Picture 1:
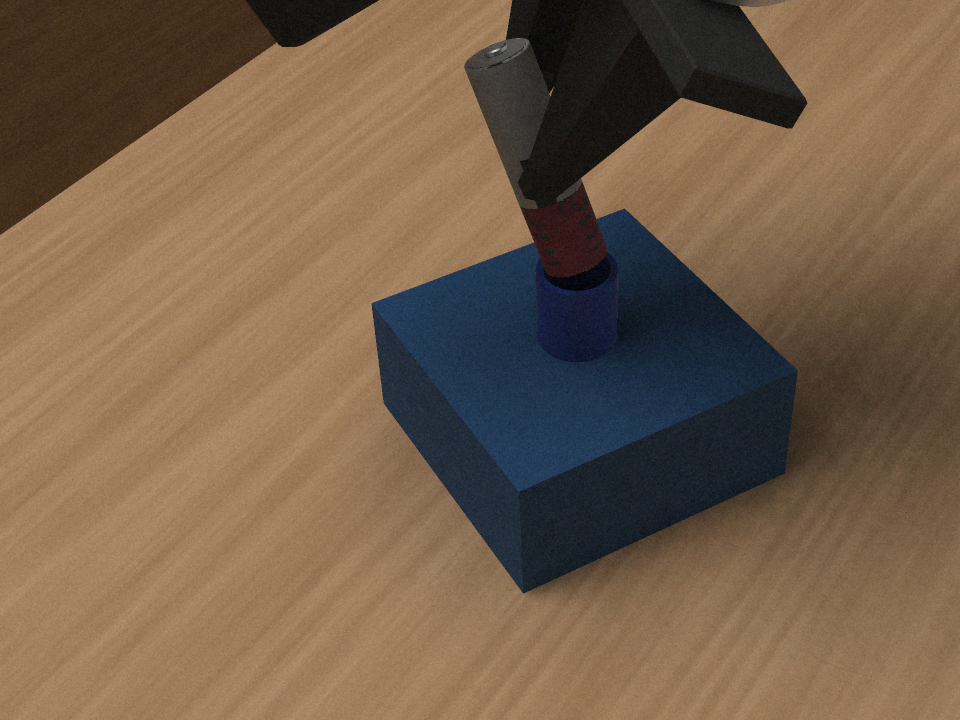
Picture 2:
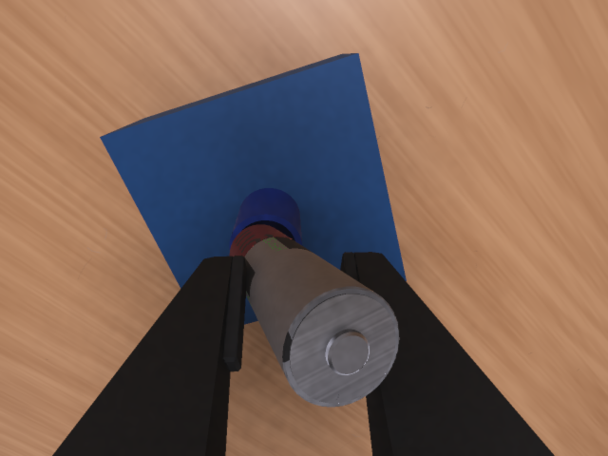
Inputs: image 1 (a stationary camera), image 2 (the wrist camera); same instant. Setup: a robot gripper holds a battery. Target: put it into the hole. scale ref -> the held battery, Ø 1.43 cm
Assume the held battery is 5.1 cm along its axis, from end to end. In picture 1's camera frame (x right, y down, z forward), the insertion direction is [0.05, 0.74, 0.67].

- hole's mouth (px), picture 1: x=576, y=269
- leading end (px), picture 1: x=577, y=260
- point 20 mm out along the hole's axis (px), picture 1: x=576, y=195
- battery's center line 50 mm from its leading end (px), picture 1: x=496, y=52
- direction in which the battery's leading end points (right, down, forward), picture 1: [0.36, 0.82, 0.45]
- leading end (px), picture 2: x=259, y=253
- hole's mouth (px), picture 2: x=266, y=247
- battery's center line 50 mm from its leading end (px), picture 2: x=345, y=349
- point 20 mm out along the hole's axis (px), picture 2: x=260, y=295
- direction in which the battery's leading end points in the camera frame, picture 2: [-0.31, -0.15, 0.94]
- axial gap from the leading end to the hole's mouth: 3.5 mm
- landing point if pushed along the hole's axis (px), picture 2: x=260, y=246
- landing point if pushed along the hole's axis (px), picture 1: x=577, y=273
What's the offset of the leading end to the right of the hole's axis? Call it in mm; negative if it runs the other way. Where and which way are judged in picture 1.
0.1
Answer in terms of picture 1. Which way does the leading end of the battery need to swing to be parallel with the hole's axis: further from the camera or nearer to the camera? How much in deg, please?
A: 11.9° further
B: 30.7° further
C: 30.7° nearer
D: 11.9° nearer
A
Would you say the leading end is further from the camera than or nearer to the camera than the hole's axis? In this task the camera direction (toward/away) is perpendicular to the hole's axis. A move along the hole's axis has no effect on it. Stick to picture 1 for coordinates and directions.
nearer
